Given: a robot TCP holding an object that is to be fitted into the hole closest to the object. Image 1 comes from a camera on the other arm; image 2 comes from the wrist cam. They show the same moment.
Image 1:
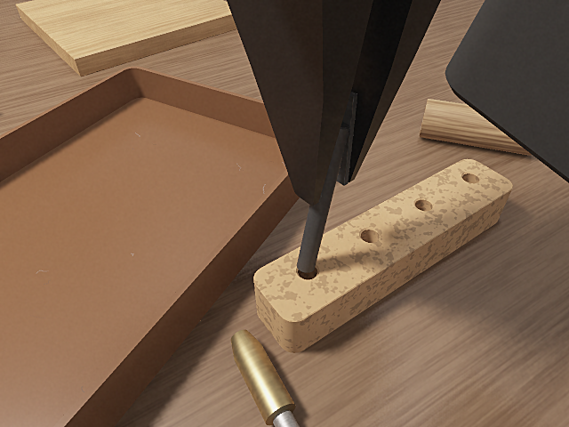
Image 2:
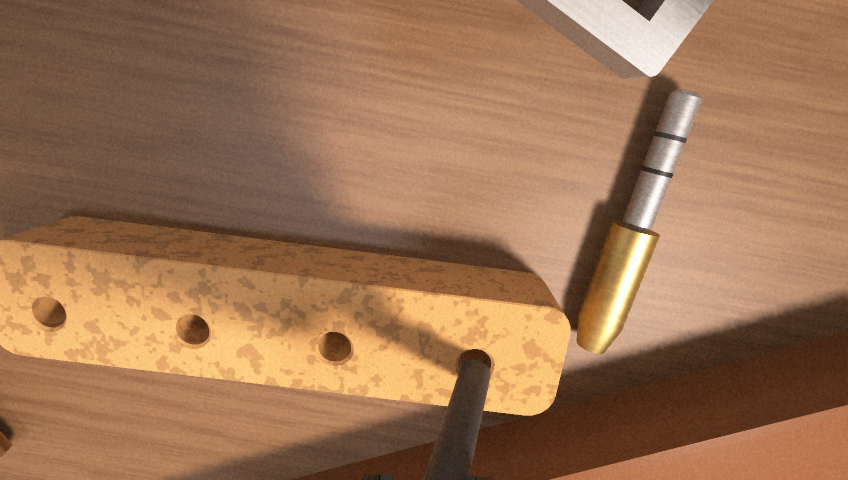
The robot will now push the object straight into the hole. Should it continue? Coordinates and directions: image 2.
Not yet. Tilt the object's rear end 14° right, pivoting on its tip. Move the object 1 mm closer to the camera. Then slide it straight in.
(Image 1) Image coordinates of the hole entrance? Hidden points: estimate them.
(307, 270)
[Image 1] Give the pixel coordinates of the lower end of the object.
(305, 267)
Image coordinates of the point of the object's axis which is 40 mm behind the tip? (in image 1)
(328, 168)
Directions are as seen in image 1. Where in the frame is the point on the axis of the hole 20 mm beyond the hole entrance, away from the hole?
(309, 231)
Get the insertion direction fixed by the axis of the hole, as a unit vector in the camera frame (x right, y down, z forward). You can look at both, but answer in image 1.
[0.02, 0.72, 0.69]
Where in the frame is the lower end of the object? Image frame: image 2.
(475, 372)
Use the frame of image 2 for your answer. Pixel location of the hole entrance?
(474, 365)
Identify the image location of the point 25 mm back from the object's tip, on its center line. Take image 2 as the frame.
(451, 457)
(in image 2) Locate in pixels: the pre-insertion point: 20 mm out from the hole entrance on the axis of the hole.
(485, 428)
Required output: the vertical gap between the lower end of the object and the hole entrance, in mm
1 mm
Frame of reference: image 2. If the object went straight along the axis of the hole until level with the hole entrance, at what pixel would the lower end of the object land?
(475, 370)
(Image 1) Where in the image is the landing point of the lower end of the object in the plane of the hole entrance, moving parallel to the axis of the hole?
(305, 268)
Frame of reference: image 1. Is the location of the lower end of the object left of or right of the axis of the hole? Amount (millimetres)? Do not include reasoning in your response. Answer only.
Left, 1 mm
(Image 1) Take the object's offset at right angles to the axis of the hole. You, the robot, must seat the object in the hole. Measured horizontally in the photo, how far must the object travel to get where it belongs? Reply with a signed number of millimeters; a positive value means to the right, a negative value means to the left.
+1 mm
